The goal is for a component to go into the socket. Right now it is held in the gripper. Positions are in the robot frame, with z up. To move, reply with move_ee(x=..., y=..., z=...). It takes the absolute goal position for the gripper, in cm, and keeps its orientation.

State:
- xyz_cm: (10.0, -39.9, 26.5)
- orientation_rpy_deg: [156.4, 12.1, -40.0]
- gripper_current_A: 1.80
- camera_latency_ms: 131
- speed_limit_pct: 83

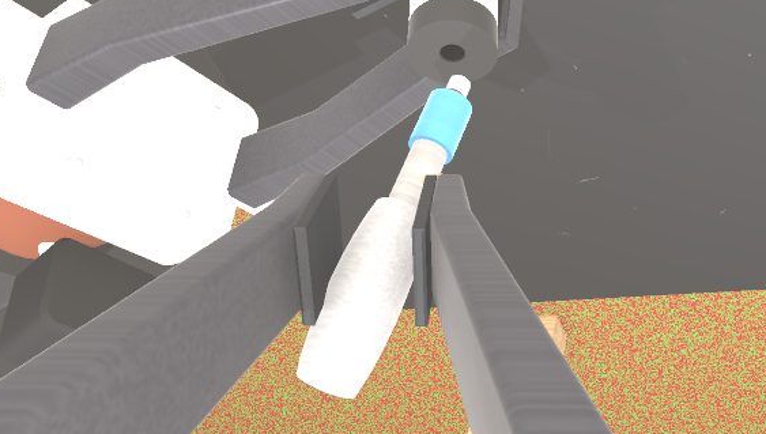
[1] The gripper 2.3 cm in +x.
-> move_ee(x=12.3, y=-39.9, z=26.5)
